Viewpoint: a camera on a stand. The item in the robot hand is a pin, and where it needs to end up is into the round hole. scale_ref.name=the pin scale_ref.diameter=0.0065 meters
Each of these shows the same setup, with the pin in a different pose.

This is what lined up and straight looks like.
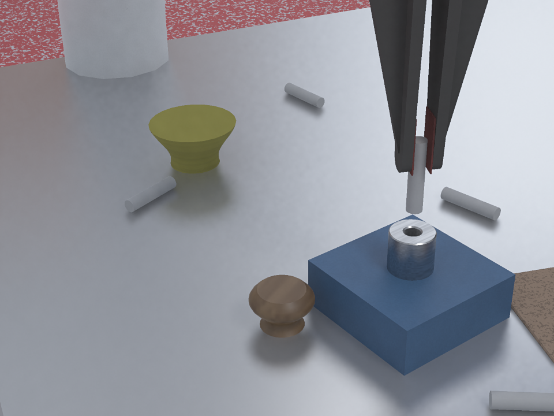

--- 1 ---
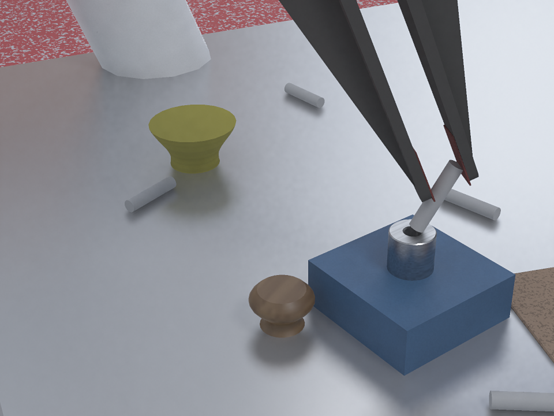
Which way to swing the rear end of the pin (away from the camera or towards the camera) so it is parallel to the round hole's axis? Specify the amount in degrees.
7° towards
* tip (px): (416,227)
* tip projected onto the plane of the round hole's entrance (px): (416,230)

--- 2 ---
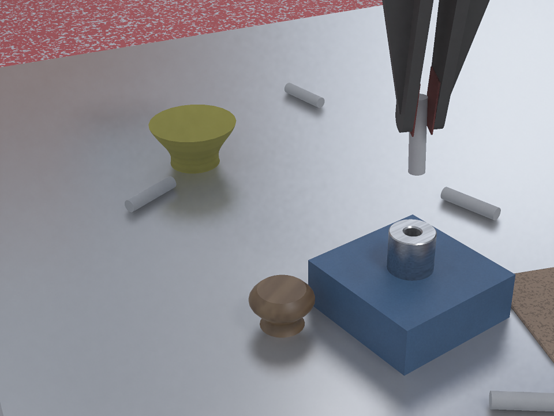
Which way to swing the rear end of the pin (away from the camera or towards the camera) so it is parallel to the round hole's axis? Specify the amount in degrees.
2° towards
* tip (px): (416,171)
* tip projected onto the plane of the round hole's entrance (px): (412,231)

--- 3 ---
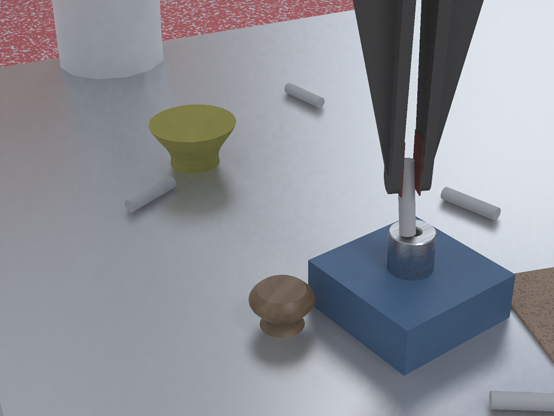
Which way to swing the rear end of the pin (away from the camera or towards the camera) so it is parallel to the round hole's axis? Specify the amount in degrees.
7° towards
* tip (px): (407,233)
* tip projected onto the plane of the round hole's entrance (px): (407,234)

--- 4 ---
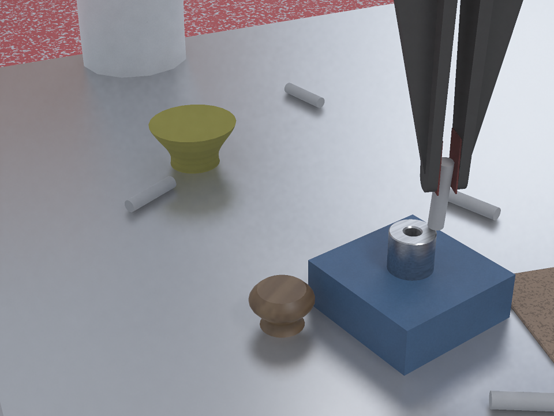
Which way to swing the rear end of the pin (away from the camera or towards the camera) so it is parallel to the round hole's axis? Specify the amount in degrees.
5° away
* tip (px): (435,225)
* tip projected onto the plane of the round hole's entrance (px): (435,226)

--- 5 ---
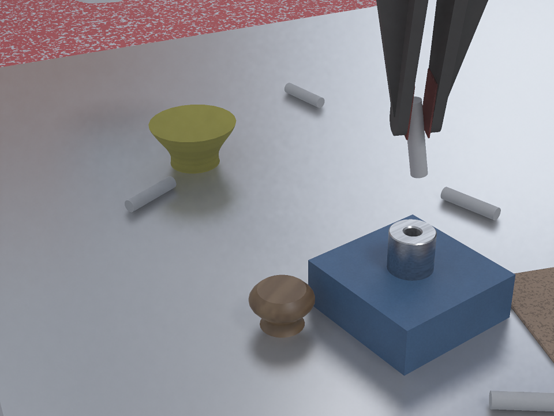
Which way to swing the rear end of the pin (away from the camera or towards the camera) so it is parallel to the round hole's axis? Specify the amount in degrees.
2° away
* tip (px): (419,173)
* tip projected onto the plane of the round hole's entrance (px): (414,237)
